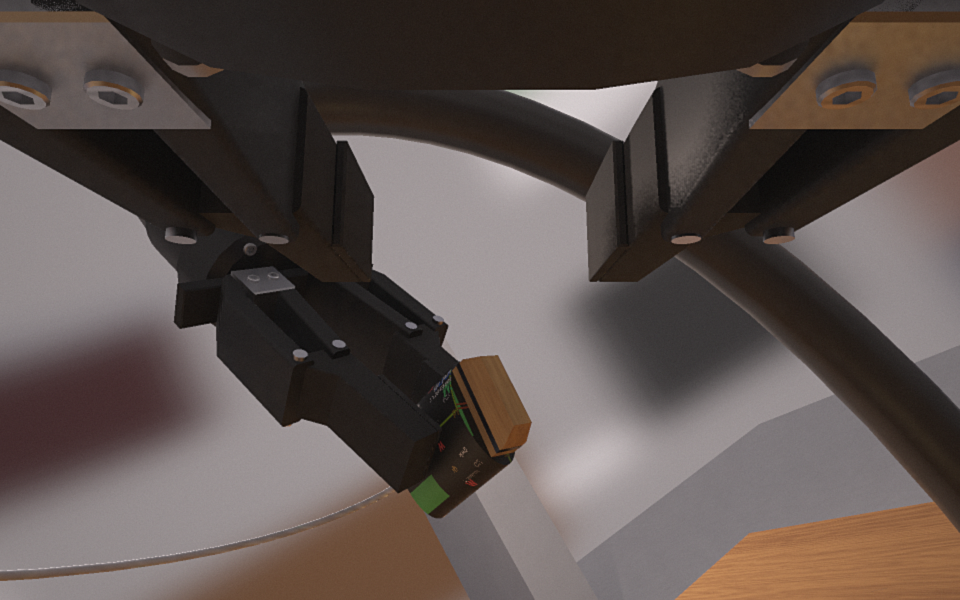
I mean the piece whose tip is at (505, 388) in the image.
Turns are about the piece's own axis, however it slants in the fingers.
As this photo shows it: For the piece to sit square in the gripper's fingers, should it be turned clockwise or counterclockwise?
counterclockwise

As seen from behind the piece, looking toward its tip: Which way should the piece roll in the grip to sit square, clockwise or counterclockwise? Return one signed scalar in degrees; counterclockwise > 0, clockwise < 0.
-12.2

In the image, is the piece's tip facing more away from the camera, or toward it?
toward

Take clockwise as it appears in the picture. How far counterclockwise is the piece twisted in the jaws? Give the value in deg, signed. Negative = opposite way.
-12.2

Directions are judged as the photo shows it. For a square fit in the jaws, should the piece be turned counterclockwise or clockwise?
counterclockwise
